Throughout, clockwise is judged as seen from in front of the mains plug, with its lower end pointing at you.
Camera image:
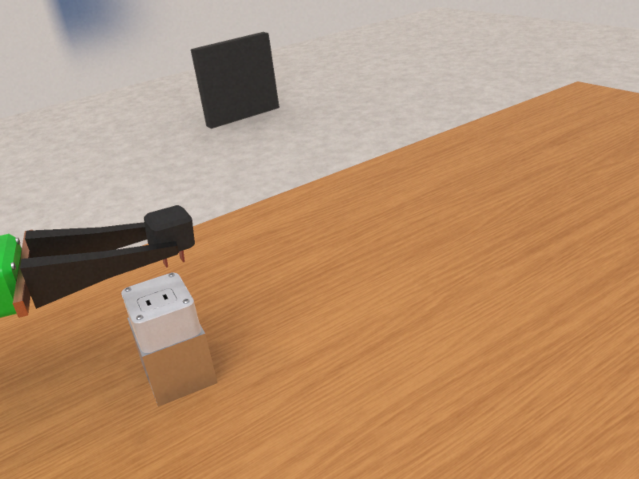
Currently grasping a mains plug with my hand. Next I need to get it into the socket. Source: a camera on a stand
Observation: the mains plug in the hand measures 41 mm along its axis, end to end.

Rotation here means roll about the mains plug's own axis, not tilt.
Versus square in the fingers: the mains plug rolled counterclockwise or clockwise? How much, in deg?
Clockwise, 14°
